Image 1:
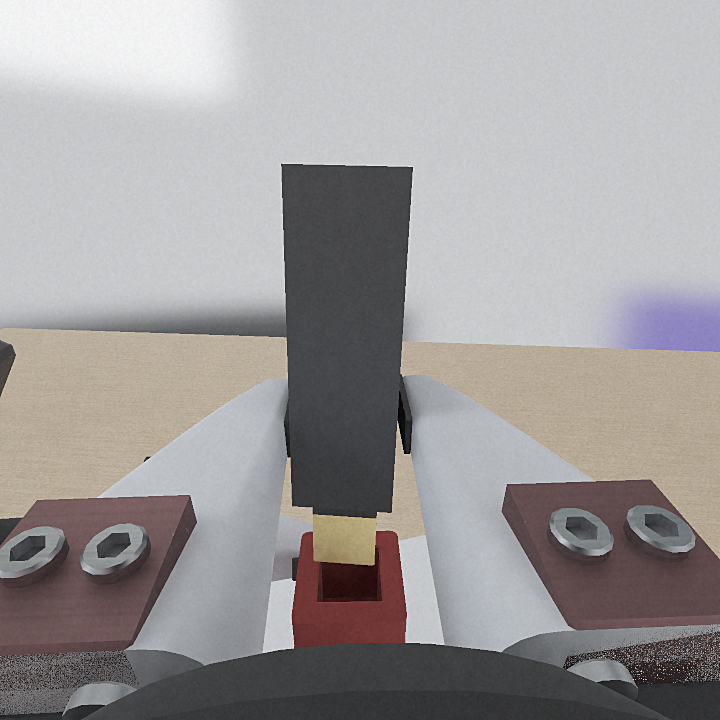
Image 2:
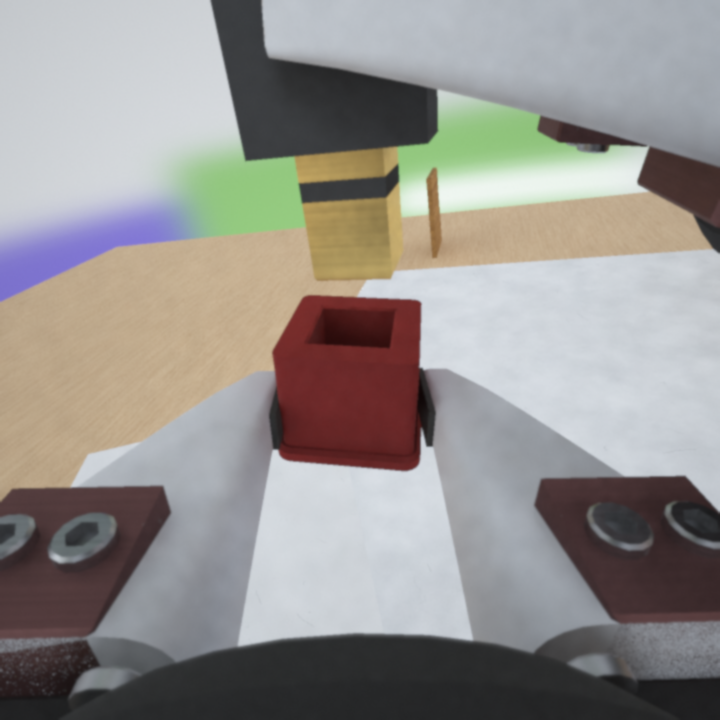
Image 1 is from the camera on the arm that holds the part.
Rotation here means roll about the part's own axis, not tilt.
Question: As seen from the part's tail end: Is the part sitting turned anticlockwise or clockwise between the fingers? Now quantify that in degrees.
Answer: clockwise, 6 deg

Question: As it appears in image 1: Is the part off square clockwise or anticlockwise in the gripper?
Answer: clockwise
